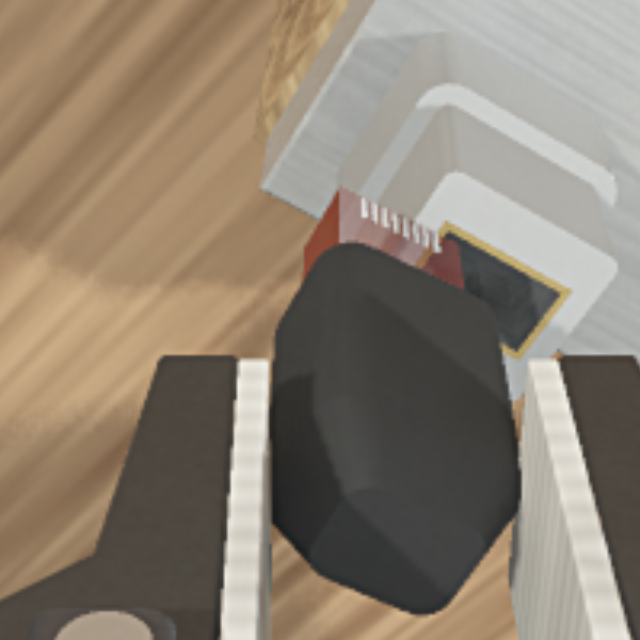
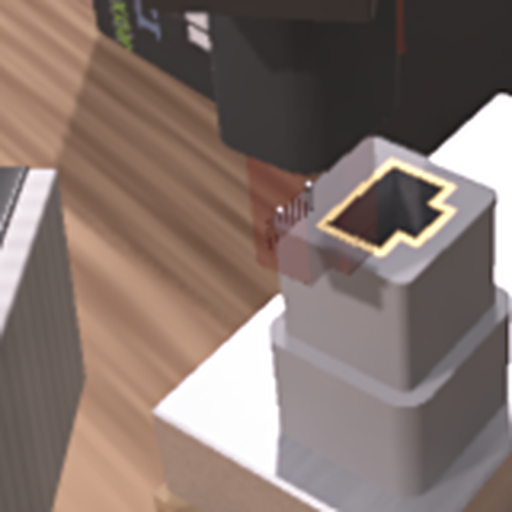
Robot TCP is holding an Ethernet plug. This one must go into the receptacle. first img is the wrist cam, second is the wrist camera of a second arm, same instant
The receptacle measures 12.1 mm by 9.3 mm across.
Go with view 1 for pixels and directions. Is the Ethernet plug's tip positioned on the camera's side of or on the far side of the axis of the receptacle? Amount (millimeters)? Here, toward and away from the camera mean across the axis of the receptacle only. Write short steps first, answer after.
View 1: tip at (380, 244), receptacle at (483, 292)
View 2: tip at (317, 244), receptacle at (386, 206)
Let g be the gap along the axis, d the offset away from view 1's camera, and s the offset to the right in view 1
s ≈ -8.7 mm
In view 1 it looks -5.3 mm out along the axis: 0.47 g + 0.88 d + 0.06 s = -5.3
In view 2 it looks -3.5 mm out along the axis: 0.76 g - 0.01 d + 0.64 s = -3.5
Solving: g = 2.6 mm, d = -6.8 mm
Final answer: Camera's side, 6.8 mm
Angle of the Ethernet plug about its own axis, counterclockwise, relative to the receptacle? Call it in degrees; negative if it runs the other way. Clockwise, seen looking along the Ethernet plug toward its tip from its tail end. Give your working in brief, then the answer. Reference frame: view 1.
Across its tip, its midline runs from (321, 216) to (438, 272)
Matched to the receptacle, that would run from (323, 213) to (437, 274)
So it's rolled about 3° counterclockwise
Final answer: 3
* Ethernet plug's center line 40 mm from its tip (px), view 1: (395, 522)
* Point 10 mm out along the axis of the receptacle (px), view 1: (490, 347)
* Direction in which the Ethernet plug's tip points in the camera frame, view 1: [0.02, -0.54, 0.84]
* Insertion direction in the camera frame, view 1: [0.04, -0.54, 0.84]
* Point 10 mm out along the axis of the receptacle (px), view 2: (383, 130)
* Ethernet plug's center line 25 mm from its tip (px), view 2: (304, 31)
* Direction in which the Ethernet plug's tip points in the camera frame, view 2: [0.03, 0.77, 0.64]
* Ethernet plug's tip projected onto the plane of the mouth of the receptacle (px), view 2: (319, 263)
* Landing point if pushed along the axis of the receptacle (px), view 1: (380, 231)
